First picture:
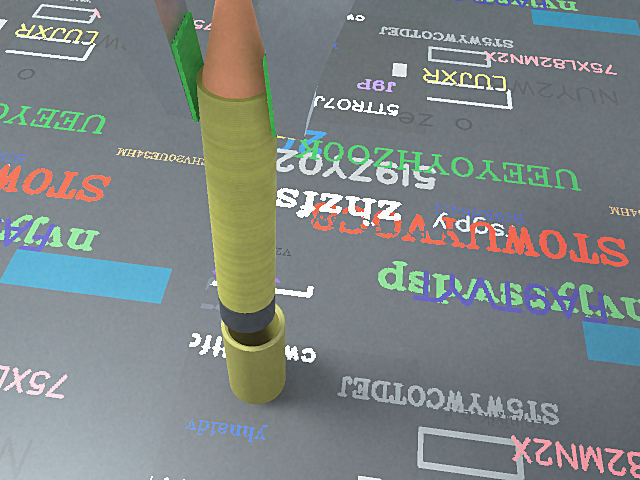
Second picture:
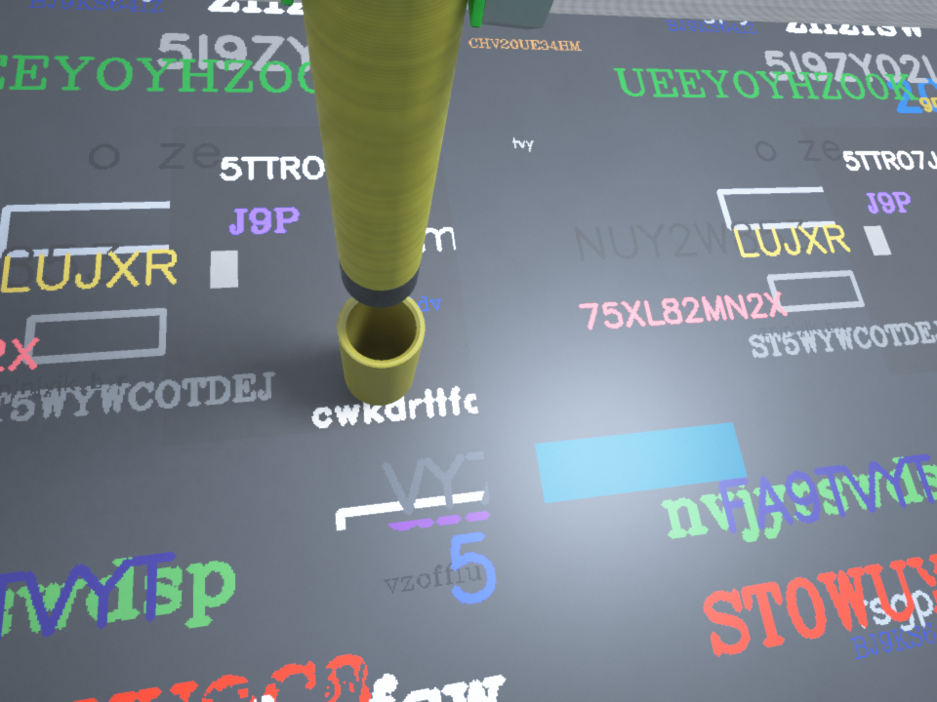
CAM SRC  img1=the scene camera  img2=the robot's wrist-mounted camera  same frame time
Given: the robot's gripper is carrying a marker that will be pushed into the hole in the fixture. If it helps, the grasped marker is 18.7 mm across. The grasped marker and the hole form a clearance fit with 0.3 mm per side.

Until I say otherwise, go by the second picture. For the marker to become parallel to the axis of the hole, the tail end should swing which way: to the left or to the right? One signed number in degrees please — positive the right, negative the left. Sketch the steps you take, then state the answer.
Lower end at [379, 273]
50 mm back along its center line: [382, 152]
If it were straight, that would be at [383, 139]
The difference has a component of 1.3 px to the left
At about 6.17 px/mm, that's 1.3 / 6.17 = 0.2 mm
Its tail end leans asin(0.2 / 50) = 0° that way
Answer: 0

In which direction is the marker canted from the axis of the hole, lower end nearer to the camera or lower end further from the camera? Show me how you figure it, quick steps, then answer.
If it were straight, the marker would be seen about 26° from end-on
It's seen about 23° from end-on
Its tail end leans 26 - 23 = 3° nearer to the camera, so its lower end points further from the camera
Answer: Further

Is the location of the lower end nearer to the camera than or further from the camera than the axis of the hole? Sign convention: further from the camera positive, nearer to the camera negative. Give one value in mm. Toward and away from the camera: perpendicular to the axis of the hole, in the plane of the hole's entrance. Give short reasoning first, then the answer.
The second picture: lower end at [379, 273], hole at [381, 325]
The first picture: lower end at [247, 311], hole at [253, 322]
Let g be the gap along the axis, d the offset away from the second picture's camera, and s the offset to the right in the second picture
s ≈ -0.9 mm
In the second picture it looks 12.9 mm out along the axis: 0.36 g + 0.93 d + 0.01 s = 12.9
In the first picture it looks 3.8 mm out along the axis: 0.53 g - 0.79 d + 0.31 s = 3.8
Solving: g = 18.0 mm, d = 6.9 mm
Answer: 6.9
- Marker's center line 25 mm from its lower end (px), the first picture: [245, 265]
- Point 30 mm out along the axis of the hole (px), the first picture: [249, 274]
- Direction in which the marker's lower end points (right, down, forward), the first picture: [-0.06, 0.67, 0.74]
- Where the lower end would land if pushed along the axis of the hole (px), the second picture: [379, 302]
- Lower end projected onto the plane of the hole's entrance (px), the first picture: [250, 338]
